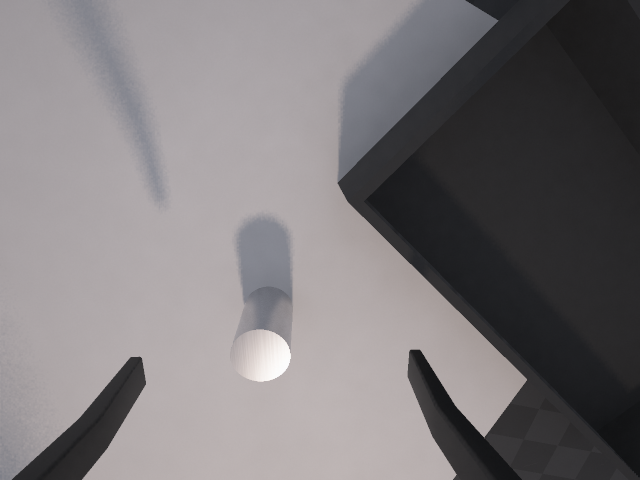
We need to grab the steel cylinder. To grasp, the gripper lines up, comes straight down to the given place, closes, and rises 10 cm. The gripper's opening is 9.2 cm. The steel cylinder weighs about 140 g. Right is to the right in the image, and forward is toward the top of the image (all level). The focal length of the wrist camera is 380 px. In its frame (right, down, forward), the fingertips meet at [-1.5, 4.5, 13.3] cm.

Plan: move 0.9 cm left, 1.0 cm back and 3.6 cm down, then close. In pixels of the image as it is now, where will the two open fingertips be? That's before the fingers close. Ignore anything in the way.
[159, 340] and [366, 335]

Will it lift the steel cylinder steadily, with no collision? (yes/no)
yes

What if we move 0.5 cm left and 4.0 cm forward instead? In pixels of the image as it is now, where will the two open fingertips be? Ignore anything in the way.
[109, 262] and [401, 257]

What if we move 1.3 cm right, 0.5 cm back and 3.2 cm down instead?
[207, 332] and [418, 327]

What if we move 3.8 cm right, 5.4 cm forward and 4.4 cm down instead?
[261, 191] and [477, 189]

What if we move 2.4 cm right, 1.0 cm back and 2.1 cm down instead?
[227, 358] and [450, 352]

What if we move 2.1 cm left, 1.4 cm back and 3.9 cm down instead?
[135, 344] and [339, 339]

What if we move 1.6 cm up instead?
[122, 405] and [422, 395]
